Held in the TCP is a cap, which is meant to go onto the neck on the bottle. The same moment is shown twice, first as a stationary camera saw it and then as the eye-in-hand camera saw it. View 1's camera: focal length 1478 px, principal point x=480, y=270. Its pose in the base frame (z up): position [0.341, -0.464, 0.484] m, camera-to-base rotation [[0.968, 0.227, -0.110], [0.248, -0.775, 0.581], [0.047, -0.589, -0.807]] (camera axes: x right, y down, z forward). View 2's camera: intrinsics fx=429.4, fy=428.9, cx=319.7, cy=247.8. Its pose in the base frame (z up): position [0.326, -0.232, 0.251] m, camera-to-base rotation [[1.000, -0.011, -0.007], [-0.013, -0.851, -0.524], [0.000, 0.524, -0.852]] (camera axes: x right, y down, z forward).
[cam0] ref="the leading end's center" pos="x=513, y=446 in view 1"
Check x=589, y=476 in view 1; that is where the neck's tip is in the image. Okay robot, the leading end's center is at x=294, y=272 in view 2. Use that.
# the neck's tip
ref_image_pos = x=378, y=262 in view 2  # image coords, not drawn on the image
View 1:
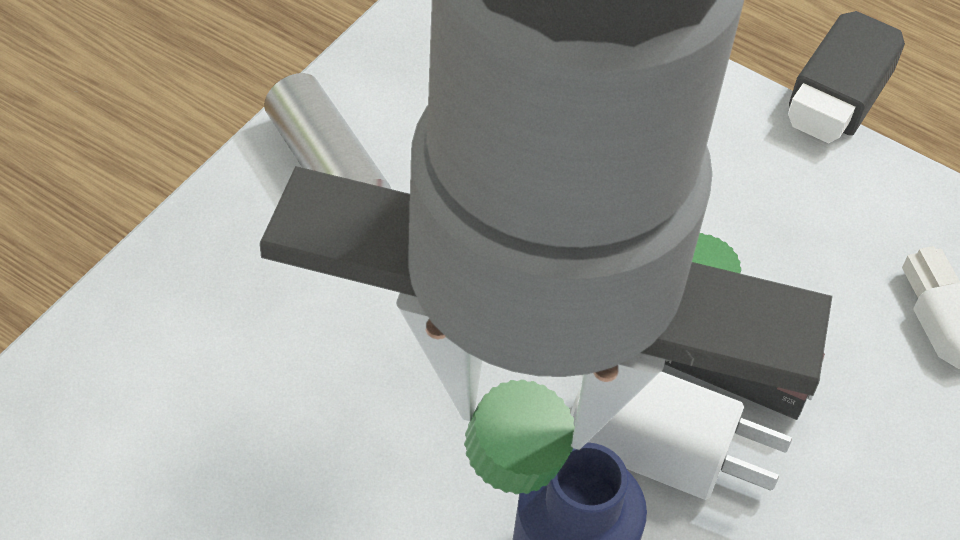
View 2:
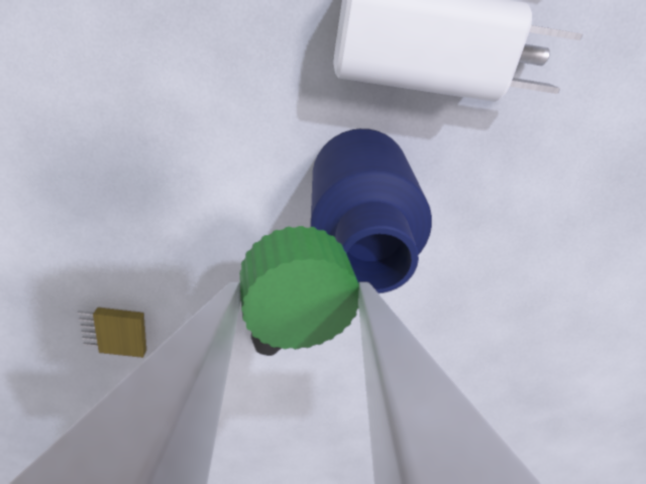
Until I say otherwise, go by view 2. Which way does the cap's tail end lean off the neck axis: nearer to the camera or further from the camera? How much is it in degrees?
further, 4°
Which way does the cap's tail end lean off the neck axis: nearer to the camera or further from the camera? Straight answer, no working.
further
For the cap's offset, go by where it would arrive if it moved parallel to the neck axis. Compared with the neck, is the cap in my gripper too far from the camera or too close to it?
It's too close to the camera.
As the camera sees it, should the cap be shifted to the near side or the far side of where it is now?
the far side
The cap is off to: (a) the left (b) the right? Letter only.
a
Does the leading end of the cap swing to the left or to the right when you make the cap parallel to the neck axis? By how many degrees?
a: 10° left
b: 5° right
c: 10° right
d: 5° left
c
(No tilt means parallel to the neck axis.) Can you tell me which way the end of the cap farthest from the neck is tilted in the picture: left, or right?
Right
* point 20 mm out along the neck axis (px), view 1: x=598, y=435
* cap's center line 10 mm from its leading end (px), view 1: x=523, y=429
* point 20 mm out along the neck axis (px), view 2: x=389, y=319
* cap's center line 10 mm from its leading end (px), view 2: x=301, y=301
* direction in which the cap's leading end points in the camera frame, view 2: [-0.19, -0.56, 0.81]
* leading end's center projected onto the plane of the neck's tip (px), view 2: x=295, y=261
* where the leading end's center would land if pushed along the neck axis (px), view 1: x=512, y=455
